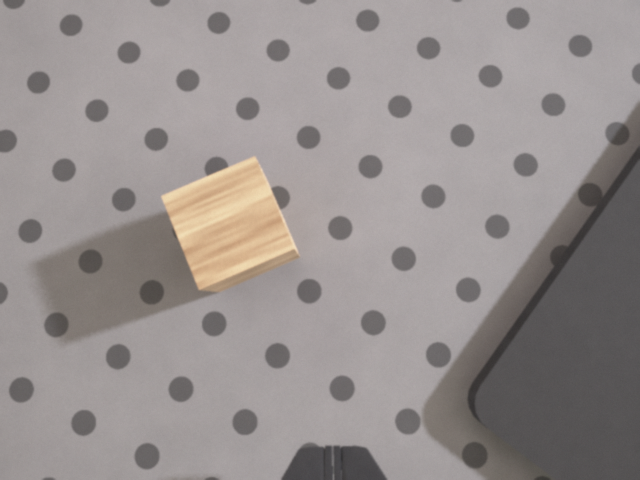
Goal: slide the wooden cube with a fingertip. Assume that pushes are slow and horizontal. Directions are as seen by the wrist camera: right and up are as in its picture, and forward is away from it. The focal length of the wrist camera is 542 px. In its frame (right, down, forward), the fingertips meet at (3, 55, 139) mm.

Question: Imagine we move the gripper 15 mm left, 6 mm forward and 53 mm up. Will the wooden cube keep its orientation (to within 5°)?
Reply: No.

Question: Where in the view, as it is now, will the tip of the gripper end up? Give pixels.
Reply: (276, 246)

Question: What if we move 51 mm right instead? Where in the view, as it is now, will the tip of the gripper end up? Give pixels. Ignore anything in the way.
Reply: (531, 452)

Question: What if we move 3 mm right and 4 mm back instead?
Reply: (344, 458)

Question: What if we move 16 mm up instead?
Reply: (332, 392)
